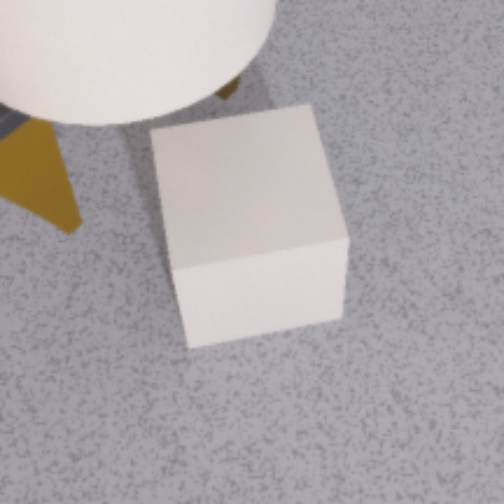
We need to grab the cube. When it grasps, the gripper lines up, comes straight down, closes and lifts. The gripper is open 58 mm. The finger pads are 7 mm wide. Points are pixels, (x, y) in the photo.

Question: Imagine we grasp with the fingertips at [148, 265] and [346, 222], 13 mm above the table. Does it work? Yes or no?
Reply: Yes
